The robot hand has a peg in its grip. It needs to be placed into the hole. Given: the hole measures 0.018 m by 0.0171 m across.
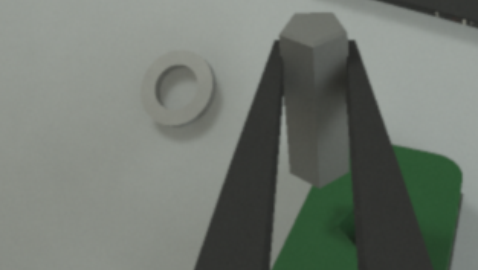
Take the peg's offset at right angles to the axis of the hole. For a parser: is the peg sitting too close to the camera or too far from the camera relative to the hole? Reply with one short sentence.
It is too far from the camera.
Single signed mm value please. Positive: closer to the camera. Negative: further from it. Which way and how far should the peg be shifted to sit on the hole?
4.8
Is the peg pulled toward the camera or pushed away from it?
pushed
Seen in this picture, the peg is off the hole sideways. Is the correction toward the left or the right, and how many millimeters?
Toward the right, 14.7 mm
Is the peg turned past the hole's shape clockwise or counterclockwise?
counterclockwise
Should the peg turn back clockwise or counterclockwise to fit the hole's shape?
clockwise
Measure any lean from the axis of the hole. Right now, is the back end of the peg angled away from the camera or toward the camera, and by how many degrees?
Toward the camera, 2 degrees
